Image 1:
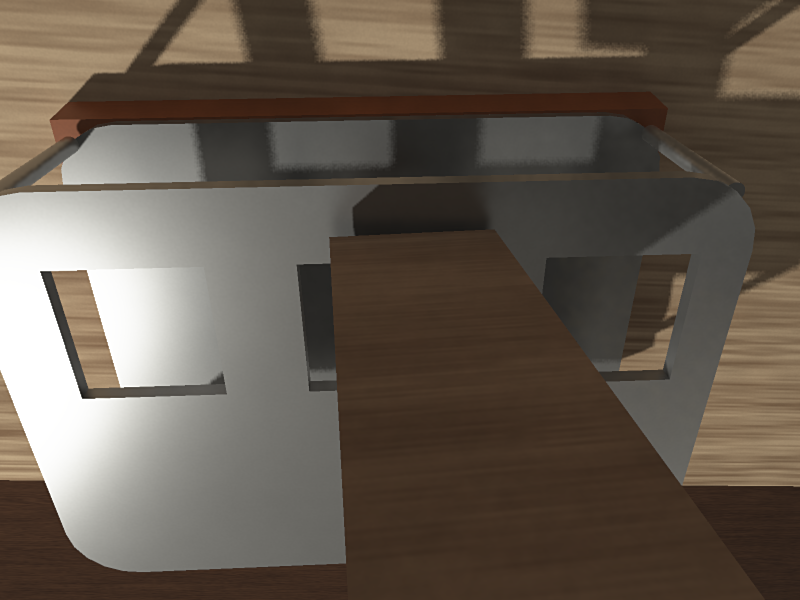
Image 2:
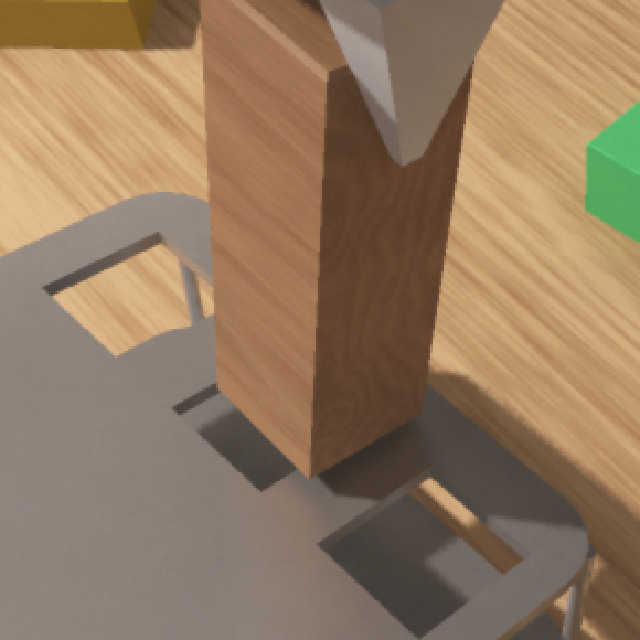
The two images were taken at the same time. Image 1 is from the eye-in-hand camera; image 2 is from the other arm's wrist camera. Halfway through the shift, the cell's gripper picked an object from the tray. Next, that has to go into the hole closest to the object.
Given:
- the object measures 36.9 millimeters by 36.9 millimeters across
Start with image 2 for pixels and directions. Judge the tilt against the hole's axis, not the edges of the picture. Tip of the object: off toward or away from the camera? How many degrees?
Away, 2°
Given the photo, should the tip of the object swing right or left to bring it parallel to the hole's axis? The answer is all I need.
right
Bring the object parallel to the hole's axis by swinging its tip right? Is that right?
yes
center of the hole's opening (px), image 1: (378, 329)
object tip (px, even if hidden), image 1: (411, 305)
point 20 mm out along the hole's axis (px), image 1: (379, 378)
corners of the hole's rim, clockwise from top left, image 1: (296, 264), (456, 260), (450, 386), (309, 391)
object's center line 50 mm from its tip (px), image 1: (452, 440)
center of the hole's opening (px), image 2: (274, 413)
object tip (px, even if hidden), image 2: (321, 404)
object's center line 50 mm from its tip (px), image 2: (328, 260)
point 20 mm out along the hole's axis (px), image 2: (267, 360)
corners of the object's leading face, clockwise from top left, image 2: (224, 391), (331, 337), (414, 415), (310, 477)
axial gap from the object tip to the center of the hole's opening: 4.0 mm
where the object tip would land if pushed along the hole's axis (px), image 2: (321, 414)
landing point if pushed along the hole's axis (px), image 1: (410, 296)
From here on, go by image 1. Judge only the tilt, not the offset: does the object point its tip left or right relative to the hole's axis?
left
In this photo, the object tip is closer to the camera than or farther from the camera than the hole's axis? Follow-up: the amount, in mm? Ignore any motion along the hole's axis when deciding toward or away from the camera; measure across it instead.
closer, 8.7 mm
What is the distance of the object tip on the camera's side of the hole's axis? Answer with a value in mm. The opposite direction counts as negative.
+8.7
